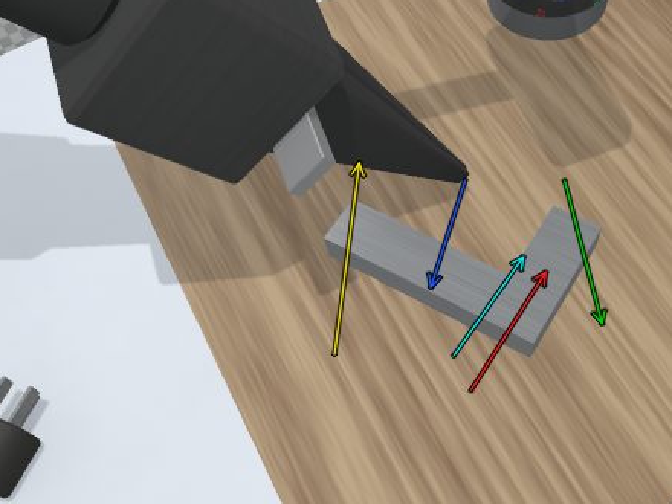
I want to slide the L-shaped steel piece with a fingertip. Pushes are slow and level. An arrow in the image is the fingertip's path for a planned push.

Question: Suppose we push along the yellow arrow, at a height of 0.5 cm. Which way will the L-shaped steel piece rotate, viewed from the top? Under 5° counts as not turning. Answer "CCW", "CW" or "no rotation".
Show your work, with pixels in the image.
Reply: The push goes from [334, 354] to [359, 163].
In the image, it goes mostly up.
The center of mass is at [472, 271].
The push's line passes left of the center of mass.
Pushing up, left of the center of mass, turns it clockwise.
Answer: CW
